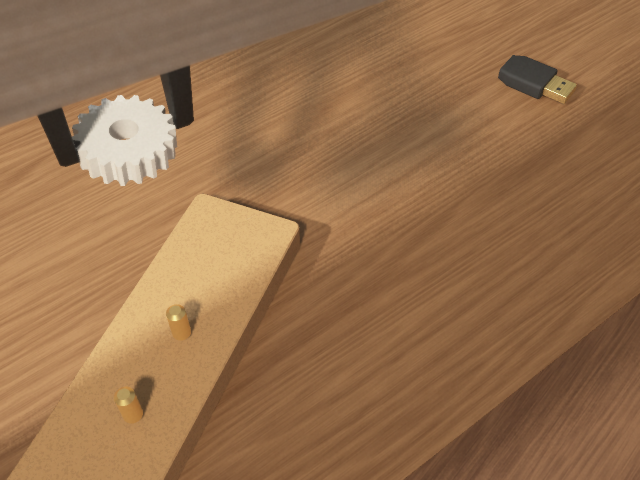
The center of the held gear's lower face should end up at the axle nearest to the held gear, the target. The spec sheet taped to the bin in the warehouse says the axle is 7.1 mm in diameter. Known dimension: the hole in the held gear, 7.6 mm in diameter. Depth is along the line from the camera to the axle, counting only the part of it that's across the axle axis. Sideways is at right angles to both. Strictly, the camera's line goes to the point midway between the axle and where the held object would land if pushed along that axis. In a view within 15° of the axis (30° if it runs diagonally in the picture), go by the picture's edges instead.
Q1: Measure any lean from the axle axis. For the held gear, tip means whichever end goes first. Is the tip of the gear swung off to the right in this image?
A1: No.
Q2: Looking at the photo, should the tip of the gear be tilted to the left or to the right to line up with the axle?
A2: To the right.
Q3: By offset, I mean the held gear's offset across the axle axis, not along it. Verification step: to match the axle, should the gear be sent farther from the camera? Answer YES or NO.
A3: YES
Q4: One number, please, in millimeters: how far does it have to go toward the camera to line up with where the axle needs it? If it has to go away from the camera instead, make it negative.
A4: -3.5 mm
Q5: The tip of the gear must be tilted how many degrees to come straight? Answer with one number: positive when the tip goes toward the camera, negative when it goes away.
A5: +2°
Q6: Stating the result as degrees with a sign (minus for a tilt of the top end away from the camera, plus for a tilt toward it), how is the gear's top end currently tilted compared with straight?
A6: +2°
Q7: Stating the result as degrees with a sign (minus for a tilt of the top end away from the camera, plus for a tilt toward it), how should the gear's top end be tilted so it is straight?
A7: -2°
